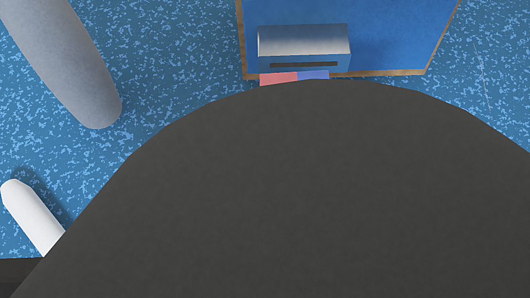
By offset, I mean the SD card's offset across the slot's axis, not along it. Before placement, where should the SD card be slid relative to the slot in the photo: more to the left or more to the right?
It should be slid more to the right.

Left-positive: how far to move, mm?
-3.7 mm

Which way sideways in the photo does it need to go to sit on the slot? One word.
right

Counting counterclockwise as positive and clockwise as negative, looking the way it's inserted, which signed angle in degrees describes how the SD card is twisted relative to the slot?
3°

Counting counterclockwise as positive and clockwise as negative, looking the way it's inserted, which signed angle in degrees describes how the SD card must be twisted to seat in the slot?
-3°

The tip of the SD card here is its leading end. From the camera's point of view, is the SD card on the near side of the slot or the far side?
The near side.

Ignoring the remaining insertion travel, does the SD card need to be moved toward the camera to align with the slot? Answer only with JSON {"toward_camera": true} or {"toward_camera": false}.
{"toward_camera": false}

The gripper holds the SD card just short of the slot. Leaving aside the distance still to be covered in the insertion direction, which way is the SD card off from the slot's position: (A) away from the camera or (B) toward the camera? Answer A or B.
B
